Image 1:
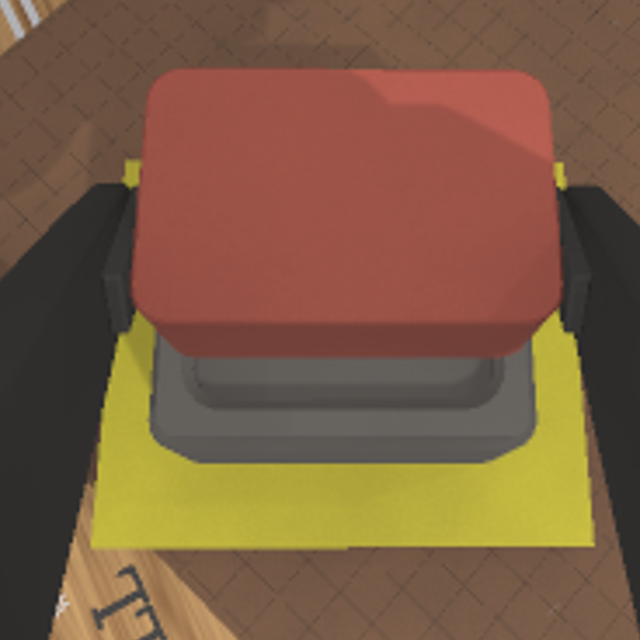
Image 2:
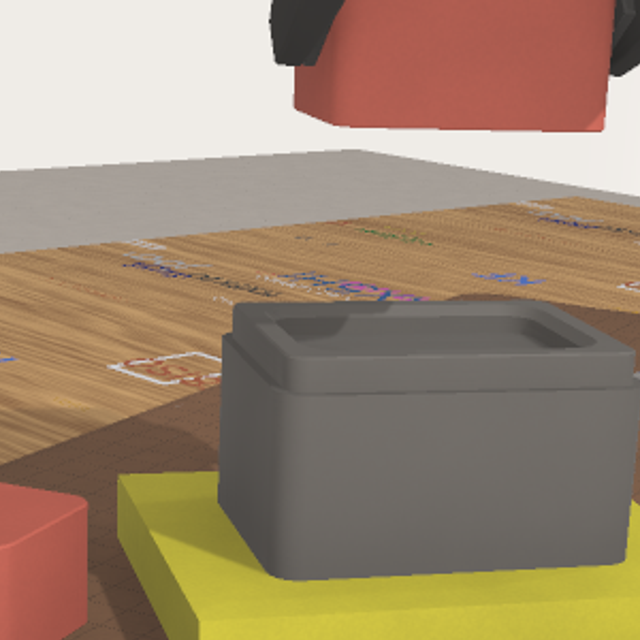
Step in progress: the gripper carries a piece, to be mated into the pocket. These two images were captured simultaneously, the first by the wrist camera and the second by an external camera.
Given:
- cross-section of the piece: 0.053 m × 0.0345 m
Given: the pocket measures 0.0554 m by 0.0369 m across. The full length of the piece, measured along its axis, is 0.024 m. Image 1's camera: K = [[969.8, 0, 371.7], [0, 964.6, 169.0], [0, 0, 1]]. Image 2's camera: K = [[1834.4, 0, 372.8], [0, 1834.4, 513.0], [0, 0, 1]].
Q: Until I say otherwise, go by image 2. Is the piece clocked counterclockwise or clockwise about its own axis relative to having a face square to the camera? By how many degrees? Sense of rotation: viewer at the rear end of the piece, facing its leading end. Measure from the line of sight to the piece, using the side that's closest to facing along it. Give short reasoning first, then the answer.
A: Across its leading end, its midline runs from (312, 117) to (574, 123)
Square to the camera, that would run from (308, 112) to (584, 127)
So it's rolled about 19° counterclockwise
Answer: Counterclockwise, 19 deg
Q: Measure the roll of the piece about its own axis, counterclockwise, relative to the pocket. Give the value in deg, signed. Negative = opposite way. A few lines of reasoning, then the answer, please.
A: Across its leading end, its midline runs from (312, 117) to (574, 123)
Matched to the pocket, that would run from (312, 117) to (574, 123)
So it's rolled about 0°
Answer: 0
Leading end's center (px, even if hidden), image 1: (348, 243)
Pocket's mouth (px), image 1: (344, 299)
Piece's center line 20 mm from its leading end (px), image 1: (348, 199)
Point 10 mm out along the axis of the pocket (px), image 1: (344, 286)
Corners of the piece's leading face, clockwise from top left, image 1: (180, 139), (515, 140), (529, 354), (165, 355)
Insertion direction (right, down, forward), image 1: [-0.02, 0.35, 0.93]
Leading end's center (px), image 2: (446, 120)
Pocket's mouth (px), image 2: (428, 326)
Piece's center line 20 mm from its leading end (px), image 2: (453, 10)
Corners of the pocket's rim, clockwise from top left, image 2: (268, 307), (526, 306), (596, 345), (315, 349)
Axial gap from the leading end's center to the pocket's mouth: 39.7 mm
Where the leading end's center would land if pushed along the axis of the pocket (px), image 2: (433, 326)
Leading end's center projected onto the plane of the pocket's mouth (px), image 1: (348, 302)
